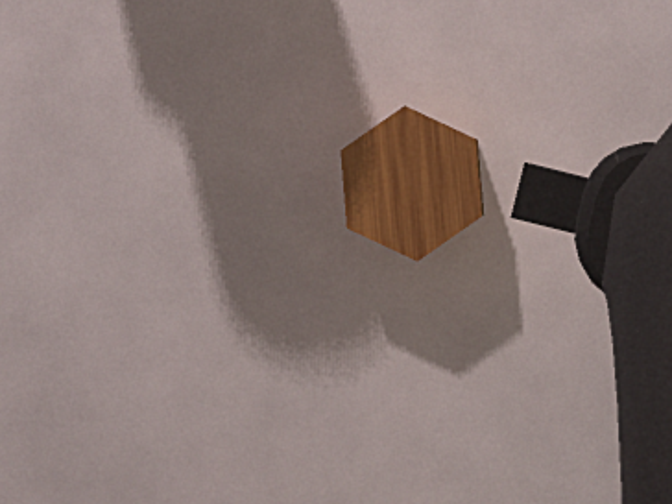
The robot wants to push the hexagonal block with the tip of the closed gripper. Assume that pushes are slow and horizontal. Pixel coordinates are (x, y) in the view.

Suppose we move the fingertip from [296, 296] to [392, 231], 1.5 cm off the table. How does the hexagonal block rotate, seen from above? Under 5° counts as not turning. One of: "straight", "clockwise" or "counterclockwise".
counterclockwise
